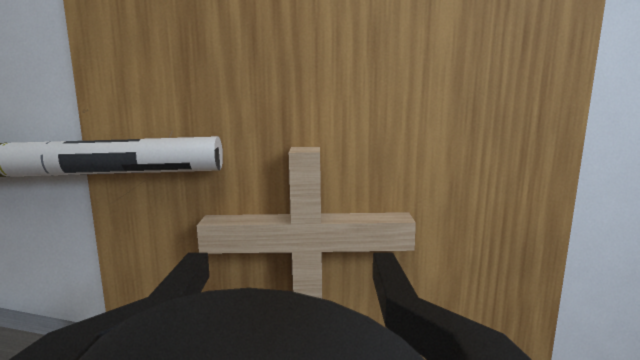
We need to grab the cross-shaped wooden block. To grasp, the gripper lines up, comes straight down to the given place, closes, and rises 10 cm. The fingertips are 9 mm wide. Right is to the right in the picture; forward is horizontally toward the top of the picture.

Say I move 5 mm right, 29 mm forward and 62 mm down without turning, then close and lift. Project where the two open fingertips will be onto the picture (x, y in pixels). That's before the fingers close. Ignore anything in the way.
(248, 150) and (368, 150)

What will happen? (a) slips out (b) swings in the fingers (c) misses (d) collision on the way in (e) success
e
